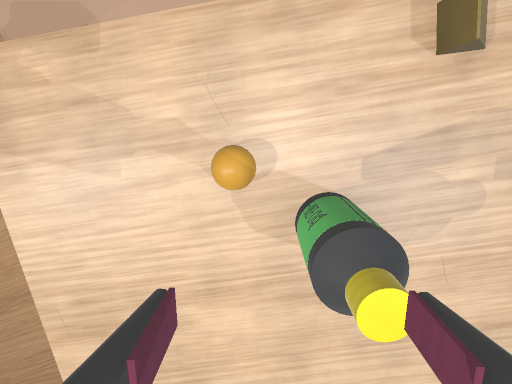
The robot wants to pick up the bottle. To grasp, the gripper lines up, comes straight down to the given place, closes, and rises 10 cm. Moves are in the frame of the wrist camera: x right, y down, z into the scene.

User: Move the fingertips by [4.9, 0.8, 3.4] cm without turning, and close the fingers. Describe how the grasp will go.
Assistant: It's held firmly, and lifts cleanly.

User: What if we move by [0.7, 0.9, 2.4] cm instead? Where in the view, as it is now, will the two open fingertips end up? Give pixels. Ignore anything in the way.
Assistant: [206, 306] and [395, 309]

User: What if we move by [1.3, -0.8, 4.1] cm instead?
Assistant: [222, 260] and [389, 261]
